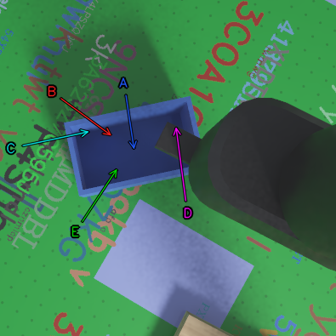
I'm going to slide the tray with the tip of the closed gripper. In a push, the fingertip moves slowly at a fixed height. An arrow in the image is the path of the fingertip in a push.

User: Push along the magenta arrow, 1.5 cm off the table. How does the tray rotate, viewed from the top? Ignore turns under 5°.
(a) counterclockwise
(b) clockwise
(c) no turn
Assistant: a
